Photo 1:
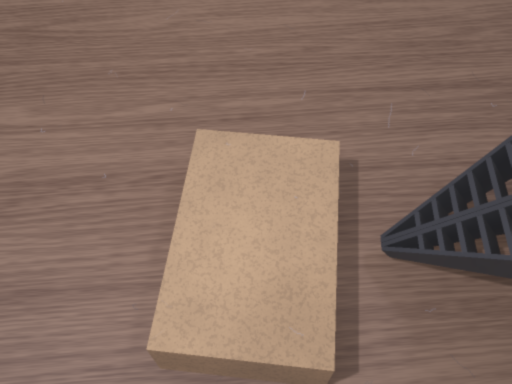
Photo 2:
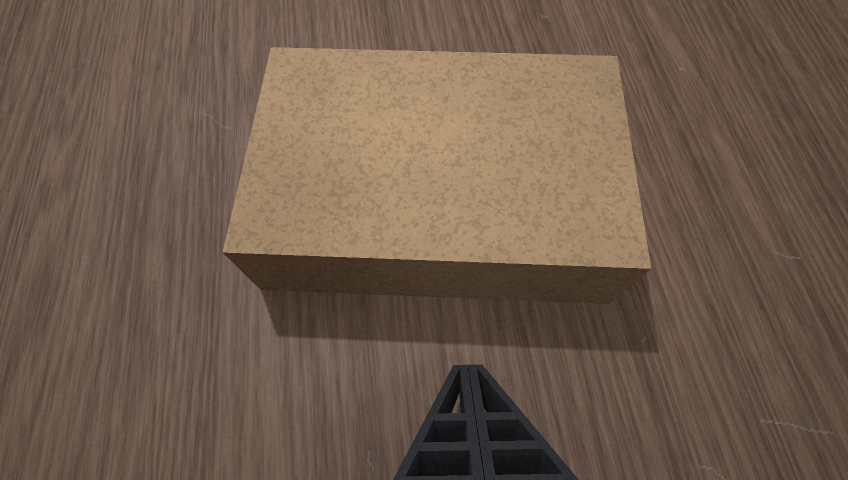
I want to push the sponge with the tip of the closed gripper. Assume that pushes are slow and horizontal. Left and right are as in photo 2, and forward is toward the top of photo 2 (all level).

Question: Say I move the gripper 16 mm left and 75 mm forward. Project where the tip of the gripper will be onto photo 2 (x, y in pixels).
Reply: (407, 138)

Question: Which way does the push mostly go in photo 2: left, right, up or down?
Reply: up

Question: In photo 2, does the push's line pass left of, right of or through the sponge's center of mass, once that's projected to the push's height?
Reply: Left of it

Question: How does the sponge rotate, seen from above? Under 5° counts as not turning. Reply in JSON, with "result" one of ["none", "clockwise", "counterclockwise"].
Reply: {"result": "clockwise"}

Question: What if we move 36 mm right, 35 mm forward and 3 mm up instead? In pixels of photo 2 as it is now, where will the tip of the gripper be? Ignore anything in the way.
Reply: (592, 246)

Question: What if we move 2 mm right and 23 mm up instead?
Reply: (482, 361)

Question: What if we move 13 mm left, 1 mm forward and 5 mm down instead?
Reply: (419, 377)
